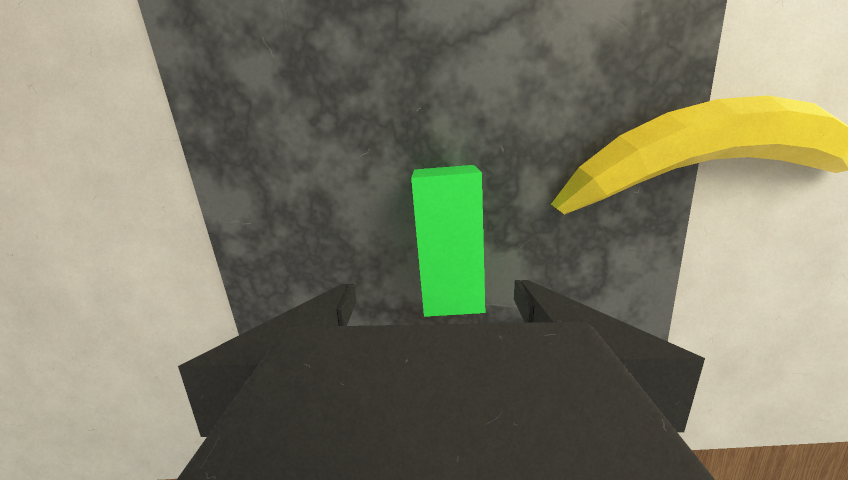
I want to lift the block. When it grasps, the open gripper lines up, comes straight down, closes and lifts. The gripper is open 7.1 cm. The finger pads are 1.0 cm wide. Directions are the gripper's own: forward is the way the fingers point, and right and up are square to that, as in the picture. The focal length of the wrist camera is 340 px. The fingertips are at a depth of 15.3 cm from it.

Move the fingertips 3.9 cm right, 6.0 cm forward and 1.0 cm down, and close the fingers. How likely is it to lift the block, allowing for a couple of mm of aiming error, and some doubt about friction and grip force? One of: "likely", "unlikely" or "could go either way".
unlikely

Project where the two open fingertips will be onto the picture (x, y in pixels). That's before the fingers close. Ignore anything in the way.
(439, 260) and (554, 257)

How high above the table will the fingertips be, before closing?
1.3 cm
